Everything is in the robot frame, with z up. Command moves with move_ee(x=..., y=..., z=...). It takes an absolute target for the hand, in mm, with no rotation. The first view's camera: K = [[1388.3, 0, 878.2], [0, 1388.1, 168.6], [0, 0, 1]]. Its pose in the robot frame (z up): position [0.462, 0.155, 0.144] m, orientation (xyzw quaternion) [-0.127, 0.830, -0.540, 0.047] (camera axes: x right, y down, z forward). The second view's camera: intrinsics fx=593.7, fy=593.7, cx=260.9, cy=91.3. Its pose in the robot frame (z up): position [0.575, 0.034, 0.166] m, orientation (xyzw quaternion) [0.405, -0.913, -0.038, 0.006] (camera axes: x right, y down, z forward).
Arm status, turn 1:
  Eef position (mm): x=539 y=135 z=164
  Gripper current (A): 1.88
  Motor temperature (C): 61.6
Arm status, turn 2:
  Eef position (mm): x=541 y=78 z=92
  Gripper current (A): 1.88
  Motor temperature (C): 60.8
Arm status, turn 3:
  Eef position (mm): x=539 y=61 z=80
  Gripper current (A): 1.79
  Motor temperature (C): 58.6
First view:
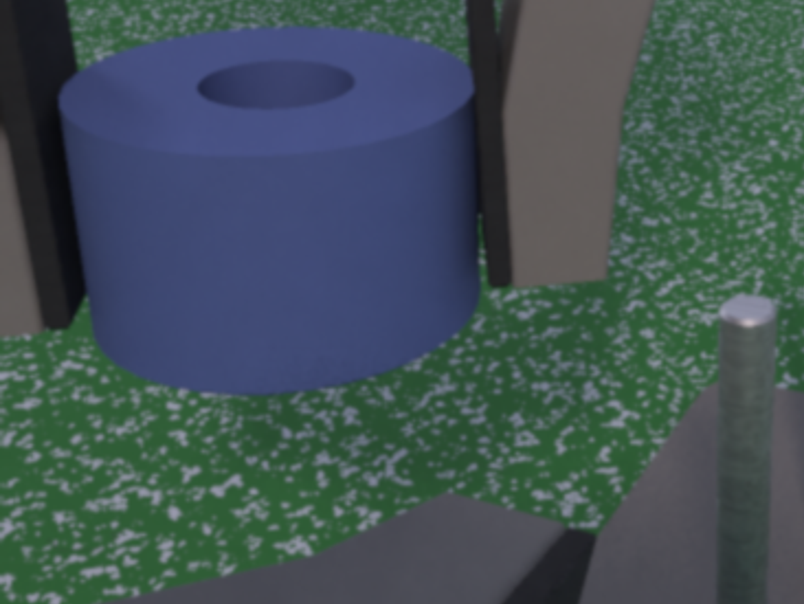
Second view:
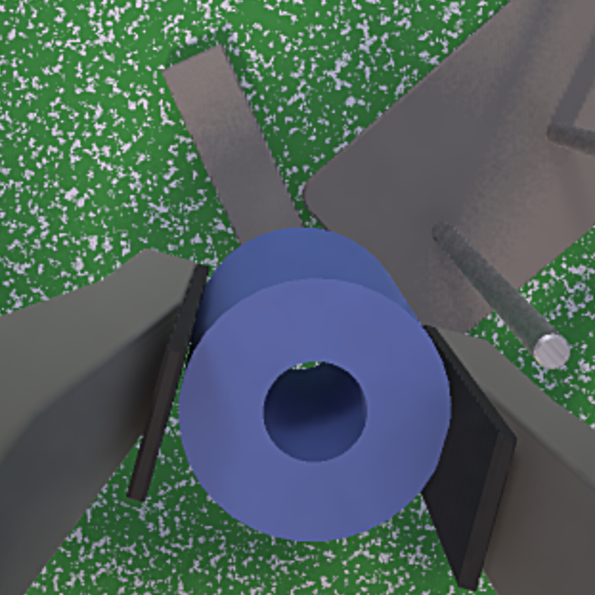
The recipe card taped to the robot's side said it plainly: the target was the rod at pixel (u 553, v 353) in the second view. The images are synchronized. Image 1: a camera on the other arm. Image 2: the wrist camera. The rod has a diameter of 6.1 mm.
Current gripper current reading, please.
1.79 A
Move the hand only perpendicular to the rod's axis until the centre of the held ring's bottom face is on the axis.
move_ee(x=504, y=34, z=80)
